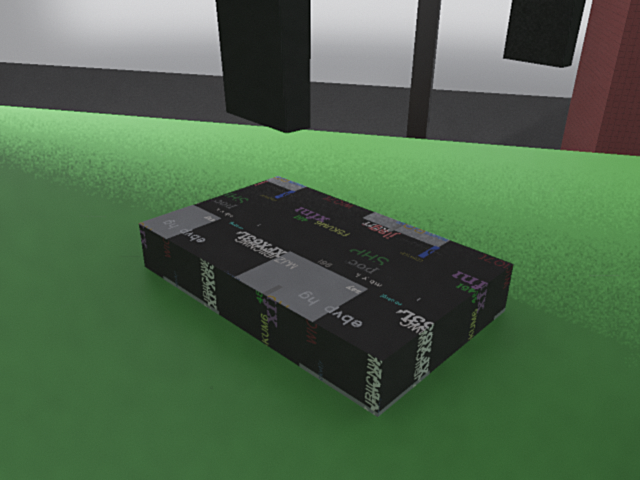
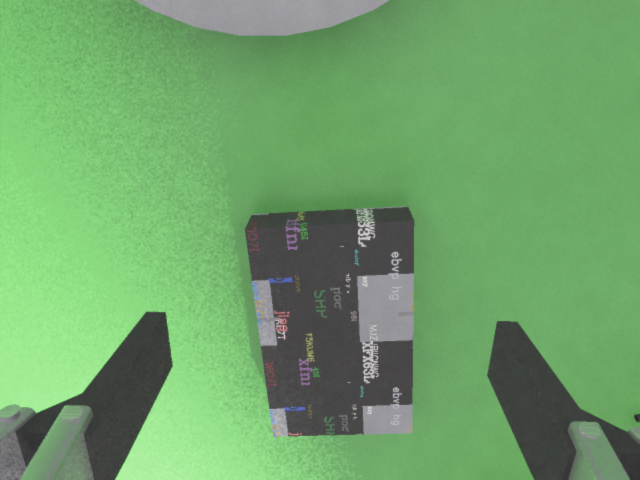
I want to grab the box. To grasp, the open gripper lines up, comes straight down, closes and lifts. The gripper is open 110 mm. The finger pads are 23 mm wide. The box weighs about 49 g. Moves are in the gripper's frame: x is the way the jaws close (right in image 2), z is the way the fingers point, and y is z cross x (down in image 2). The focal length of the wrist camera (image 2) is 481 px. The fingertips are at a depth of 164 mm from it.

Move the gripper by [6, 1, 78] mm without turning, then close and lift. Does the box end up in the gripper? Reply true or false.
true

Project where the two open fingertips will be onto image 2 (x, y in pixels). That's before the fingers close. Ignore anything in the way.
[232, 250] and [455, 256]

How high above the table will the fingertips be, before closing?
9 mm

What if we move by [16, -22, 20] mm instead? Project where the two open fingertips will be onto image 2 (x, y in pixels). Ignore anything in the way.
[224, 259] and [529, 266]

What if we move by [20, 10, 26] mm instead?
[242, 326] and [519, 334]

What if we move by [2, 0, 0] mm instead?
[174, 340] and [497, 349]

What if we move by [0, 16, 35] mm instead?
[200, 323] and [461, 330]
